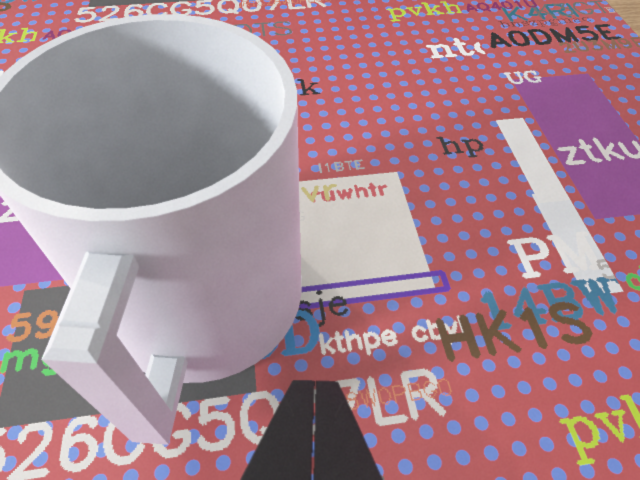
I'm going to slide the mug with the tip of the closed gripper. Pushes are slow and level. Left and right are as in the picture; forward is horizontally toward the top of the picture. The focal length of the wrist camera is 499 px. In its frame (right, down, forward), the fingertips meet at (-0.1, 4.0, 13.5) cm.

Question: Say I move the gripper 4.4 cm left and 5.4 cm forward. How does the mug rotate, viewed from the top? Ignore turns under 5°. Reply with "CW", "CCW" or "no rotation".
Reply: no rotation

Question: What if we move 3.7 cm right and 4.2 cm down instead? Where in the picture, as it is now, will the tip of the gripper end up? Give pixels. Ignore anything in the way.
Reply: (423, 432)

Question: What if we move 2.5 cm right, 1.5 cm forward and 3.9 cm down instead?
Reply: (386, 384)

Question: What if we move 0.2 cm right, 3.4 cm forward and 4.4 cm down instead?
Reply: (319, 340)

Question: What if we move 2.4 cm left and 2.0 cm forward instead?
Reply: (234, 320)
